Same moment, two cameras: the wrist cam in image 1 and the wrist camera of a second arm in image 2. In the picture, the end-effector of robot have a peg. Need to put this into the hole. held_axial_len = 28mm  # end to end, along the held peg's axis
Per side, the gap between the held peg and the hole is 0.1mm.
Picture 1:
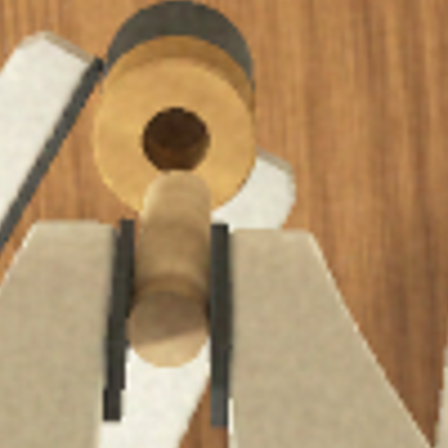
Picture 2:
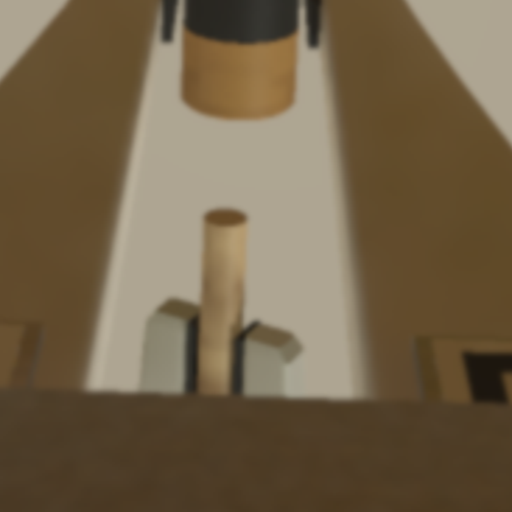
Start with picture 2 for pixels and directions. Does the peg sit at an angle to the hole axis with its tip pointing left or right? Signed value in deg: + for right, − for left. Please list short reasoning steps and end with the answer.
Tip at [225, 217]
20 mm back along its center line: [219, 368]
If it were straight, that would be at [220, 365]
The difference has a component of 0.1 px left
At about 8.2 px/mm, that's 0.1 / 8.2 = 0.0 mm
Its tail end leans asin(0.0 / 20) = 0° that way
Answer: 0
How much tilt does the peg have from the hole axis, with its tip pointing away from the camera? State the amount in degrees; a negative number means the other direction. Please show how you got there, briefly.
Tip at [225, 217]
20 mm back along its center line: [219, 368]
If it were straight, that would be at [220, 365]
The difference has a component of 3.2 px towards the camera
At about 4.38 px/mm, that's 3.2 / 4.38 = 0.7 mm
Its tail end leans asin(0.7 / 20) = 2° that way, so its tip points away from the camera
Answer: 2
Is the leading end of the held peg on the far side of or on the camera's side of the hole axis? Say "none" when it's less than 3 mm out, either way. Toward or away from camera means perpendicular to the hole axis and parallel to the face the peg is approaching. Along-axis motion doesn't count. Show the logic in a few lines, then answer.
Picture 2: tip at [225, 217], hole at [237, 99]
Picture 1: tip at [178, 204], hole at [175, 141]
Let g be the gap along the axis, d the offset away from picture 2's camera, and s the offset to the right in picture 2
s ≈ -0.9 mm
In picture 2 it looks 14.0 mm out along the axis: 0.93 g - 0.38 d = 14.0
In picture 1 it looks 4.7 mm out along the axis: 0.24 g - 0.86 d - 0.45 s = 4.7
Solving: g = 14.7 mm, d = -0.9 mm
Answer: none
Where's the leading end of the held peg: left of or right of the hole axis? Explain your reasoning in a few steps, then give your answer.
Tip at [225, 217], hole at [237, 99]
Gap along the axis ≈ 14.7 mm
Pushed straight in, it lands at [229, 102]
Its miss has a component of 8.0 px left
Scale that way ≈ 8.62 px/mm
Offset = 8.0 / 8.62 = 0.9 mm
Answer: Left
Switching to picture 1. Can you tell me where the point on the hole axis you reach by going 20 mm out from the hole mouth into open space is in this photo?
[173, 206]
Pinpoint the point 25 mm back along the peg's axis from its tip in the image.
[168, 314]
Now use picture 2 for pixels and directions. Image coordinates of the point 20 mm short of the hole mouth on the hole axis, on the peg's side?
[231, 254]
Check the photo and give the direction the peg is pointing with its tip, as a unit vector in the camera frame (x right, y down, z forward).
[0.04, -0.96, -0.27]
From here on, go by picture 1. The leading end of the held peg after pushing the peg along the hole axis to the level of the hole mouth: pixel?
[180, 156]
